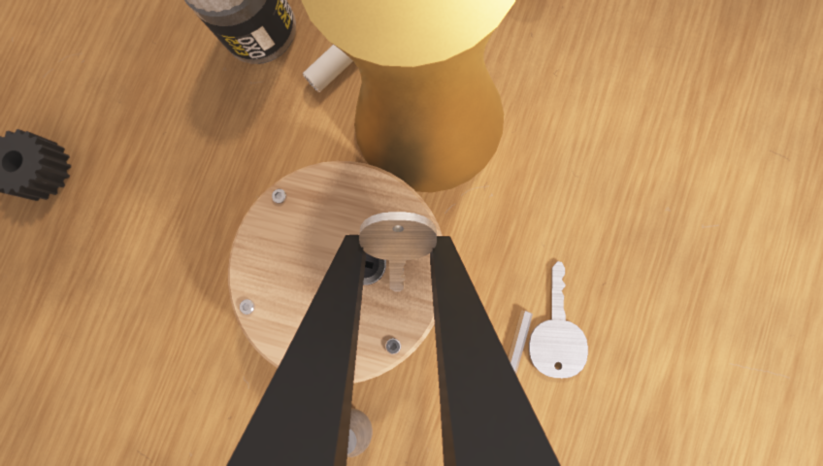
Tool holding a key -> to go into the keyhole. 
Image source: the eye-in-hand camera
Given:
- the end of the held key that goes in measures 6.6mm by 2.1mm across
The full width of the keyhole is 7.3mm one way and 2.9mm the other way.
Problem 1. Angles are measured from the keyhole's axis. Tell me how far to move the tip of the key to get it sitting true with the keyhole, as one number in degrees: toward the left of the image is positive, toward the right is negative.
-6.2°

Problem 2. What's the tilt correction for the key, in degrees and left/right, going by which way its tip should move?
6.2° right

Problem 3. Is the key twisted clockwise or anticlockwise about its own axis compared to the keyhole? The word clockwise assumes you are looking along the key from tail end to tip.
Anticlockwise

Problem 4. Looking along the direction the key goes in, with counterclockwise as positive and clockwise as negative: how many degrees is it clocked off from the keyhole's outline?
15.1°

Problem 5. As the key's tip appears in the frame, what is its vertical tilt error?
Tip tilted down

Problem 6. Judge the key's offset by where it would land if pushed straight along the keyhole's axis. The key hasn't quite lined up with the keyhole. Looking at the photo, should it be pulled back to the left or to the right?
It should be pulled back to the left.

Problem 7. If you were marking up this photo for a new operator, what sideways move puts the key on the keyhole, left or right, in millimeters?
Left, 14.8 mm

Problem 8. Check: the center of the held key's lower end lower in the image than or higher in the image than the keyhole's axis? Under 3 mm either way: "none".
Lower

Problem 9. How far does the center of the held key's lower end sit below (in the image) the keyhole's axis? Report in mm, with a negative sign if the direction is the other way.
+11.5
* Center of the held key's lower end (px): (397, 289)
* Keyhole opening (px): (365, 263)
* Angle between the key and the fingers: 68.4°
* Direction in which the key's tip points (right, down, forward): [-0.03, 0.54, 0.84]

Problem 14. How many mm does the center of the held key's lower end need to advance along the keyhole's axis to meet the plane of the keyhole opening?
Can't tell exactly when looking along the axis: roughly 0 to 15 mm. A look from the side would settle it.
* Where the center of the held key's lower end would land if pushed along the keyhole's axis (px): (397, 289)
